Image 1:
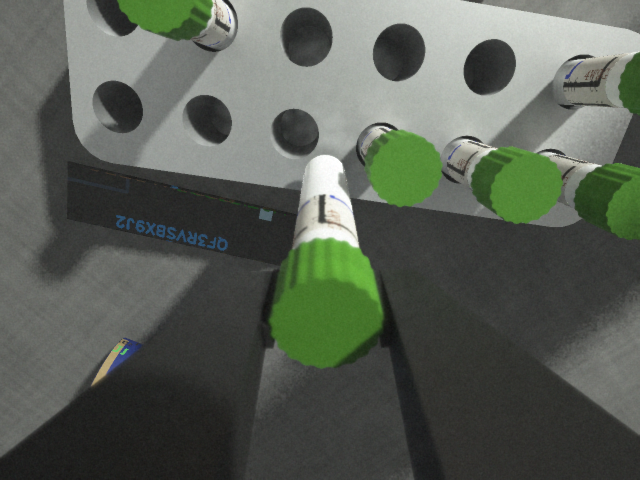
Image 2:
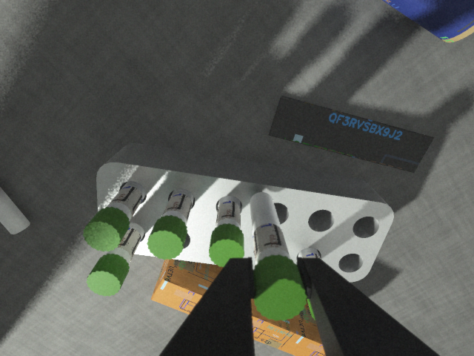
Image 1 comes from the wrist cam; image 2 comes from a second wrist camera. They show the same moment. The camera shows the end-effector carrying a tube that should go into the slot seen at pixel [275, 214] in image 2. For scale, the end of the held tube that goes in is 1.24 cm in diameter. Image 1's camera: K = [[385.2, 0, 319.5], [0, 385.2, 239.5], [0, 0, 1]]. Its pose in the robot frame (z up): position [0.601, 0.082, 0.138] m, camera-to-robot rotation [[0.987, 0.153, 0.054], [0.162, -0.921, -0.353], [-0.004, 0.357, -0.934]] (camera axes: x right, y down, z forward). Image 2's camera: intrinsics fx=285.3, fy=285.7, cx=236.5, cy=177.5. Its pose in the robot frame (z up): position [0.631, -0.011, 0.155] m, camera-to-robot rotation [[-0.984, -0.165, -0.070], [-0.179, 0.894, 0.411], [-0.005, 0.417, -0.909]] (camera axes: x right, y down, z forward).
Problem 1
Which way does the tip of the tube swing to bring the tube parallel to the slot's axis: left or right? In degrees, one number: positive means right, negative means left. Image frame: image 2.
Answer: 1
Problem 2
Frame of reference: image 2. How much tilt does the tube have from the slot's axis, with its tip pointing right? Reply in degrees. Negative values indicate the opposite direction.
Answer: -1
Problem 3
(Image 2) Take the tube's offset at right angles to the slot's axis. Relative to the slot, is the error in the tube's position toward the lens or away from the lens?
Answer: Toward the lens
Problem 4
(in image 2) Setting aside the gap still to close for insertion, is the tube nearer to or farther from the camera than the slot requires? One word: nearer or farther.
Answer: nearer
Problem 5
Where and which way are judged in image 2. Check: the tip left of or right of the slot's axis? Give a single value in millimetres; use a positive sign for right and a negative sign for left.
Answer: -6.5
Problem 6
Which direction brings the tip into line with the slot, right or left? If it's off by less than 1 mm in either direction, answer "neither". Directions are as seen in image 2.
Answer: Right
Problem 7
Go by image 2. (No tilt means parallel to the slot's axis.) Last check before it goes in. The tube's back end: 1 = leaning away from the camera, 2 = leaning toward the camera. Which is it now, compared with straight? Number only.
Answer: 2
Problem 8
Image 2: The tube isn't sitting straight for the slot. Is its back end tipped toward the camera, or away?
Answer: Toward
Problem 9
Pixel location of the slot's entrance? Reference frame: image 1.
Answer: (294, 134)
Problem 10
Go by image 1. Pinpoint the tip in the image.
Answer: (324, 174)
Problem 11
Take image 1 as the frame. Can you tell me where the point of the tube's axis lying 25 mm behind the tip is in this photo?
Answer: (325, 205)
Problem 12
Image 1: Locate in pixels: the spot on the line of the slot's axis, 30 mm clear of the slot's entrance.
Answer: (286, 147)
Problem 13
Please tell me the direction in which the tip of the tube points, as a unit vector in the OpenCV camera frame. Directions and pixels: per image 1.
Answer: [0.01, -0.44, 0.90]
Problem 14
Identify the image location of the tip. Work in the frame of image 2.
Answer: (261, 202)
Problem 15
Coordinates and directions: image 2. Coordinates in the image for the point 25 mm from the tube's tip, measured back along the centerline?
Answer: (265, 225)
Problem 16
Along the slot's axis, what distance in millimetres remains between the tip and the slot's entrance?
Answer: 6.3 mm
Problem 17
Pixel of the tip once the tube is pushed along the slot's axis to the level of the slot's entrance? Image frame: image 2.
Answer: (260, 196)
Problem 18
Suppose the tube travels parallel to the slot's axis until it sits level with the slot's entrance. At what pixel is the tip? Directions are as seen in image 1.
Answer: (324, 170)
